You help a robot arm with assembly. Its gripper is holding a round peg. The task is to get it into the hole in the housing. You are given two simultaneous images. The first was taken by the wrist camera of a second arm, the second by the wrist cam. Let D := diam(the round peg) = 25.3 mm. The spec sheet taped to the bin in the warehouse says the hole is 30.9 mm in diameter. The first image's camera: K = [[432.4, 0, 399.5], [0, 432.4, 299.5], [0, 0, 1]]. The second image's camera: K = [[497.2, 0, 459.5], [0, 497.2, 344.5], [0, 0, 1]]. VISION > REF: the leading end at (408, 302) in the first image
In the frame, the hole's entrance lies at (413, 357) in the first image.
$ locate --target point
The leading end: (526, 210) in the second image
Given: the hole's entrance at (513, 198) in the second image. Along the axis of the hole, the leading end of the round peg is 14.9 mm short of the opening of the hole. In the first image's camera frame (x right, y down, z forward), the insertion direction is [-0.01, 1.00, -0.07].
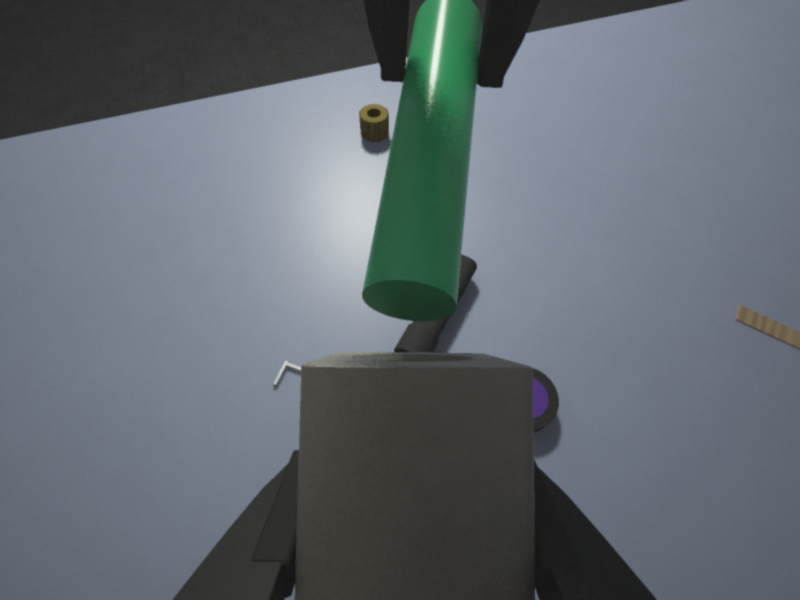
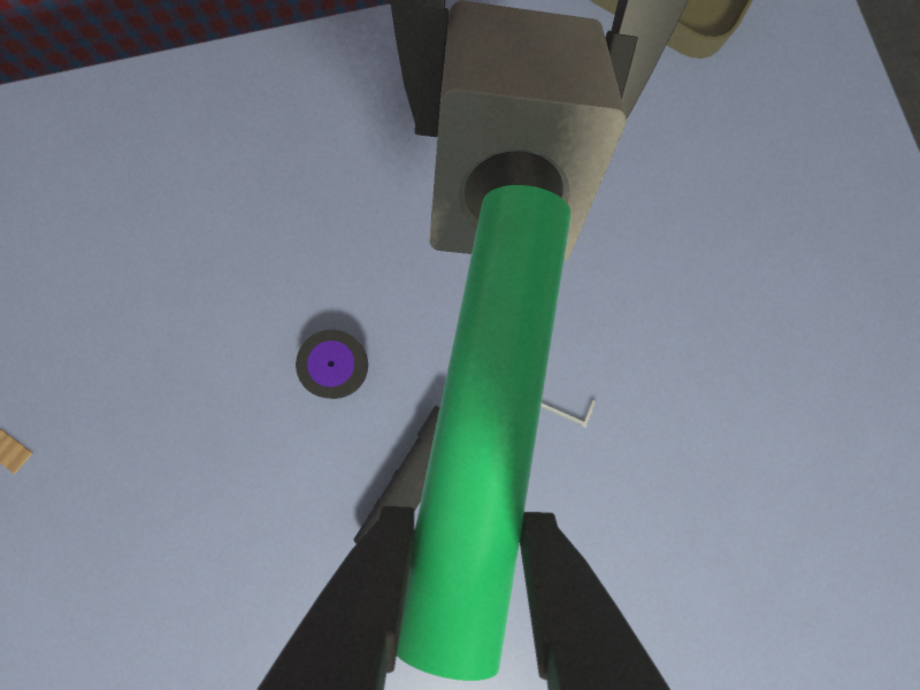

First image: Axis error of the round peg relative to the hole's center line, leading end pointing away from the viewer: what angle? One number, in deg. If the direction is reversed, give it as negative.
-20.9

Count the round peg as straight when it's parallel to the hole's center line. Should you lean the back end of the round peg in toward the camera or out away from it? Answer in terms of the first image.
toward

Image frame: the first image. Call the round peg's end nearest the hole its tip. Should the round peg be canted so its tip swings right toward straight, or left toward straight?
Right

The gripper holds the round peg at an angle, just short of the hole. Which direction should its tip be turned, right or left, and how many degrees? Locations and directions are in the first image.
Right, 6.7 degrees

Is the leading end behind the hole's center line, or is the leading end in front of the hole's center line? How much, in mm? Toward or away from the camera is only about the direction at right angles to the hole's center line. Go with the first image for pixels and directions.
In front, 8 mm
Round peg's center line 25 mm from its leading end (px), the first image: (419, 224)
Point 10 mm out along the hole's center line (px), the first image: (413, 321)
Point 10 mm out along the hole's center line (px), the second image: (514, 220)
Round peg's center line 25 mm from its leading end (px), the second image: (511, 292)
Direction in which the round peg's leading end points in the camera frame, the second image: [0.19, -0.95, 0.23]
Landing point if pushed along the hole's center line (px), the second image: (524, 176)
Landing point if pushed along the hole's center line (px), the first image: (408, 358)

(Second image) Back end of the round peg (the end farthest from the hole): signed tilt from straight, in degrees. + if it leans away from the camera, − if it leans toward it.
18.5°

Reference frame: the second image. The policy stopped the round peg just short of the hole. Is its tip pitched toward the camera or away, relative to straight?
Its tip is pitched toward the camera.

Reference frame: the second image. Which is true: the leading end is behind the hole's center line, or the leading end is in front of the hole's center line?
In front
